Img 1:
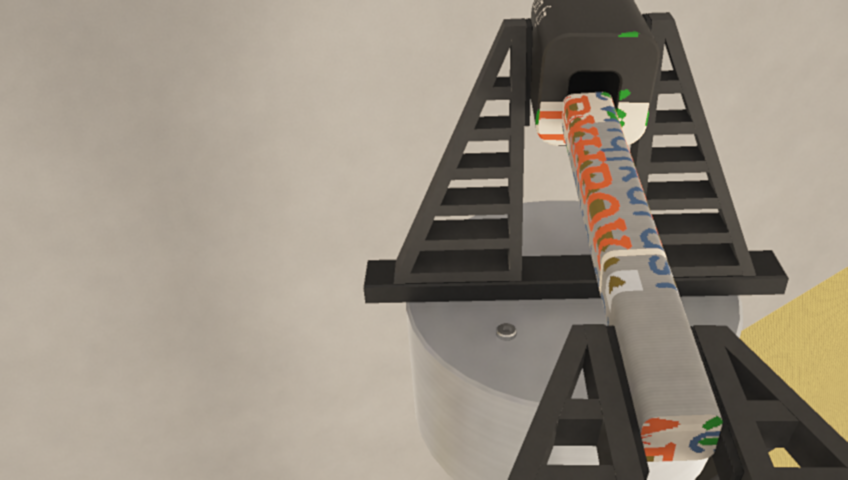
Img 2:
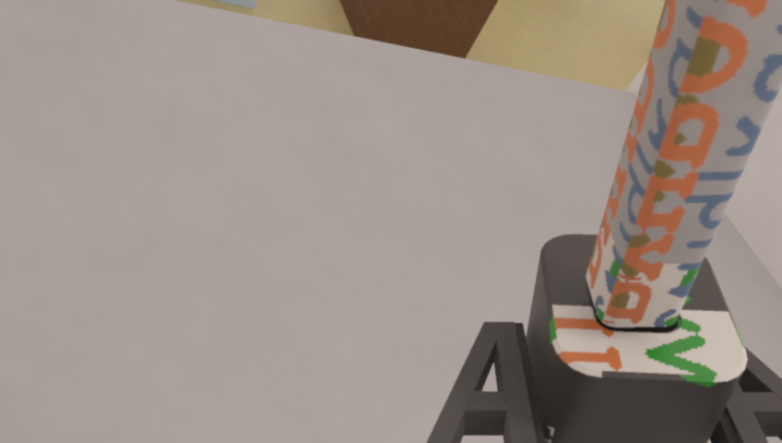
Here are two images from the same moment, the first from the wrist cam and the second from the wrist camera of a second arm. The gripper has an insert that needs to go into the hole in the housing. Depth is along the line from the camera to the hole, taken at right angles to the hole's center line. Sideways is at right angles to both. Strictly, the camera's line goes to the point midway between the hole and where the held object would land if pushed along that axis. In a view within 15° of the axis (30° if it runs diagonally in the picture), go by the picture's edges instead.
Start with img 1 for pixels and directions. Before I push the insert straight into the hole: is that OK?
Not yet. Tilt the insert's tail end 3° toward the camera, pivoting on its leading end. Twist it 5° clockwise, as seen from its tail end. Move the insert 2 mm right and 2 mm toward the camera. Then push it straight in.
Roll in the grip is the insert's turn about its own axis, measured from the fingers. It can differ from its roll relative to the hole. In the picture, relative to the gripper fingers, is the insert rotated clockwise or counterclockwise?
It's rotated counterclockwise.
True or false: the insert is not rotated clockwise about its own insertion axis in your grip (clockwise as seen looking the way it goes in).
True
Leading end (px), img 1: (586, 114)
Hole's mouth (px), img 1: (592, 95)
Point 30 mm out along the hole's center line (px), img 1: (619, 179)
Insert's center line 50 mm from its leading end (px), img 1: (638, 295)
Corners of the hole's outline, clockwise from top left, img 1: (570, 72), (622, 72), (614, 118), (564, 117)
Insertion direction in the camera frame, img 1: [0.03, -0.61, 0.79]
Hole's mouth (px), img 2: (632, 299)
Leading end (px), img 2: (630, 295)
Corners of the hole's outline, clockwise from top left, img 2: (586, 270), (663, 273), (682, 331), (598, 328)
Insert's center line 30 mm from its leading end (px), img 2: (710, 74)
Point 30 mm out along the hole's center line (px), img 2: (699, 83)
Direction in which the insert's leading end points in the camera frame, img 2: [0.00, 0.72, 0.69]
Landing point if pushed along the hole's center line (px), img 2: (624, 313)
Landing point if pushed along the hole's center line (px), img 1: (584, 106)
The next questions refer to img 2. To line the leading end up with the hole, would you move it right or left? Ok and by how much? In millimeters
0 mm
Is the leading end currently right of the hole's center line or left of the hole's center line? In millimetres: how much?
0 mm
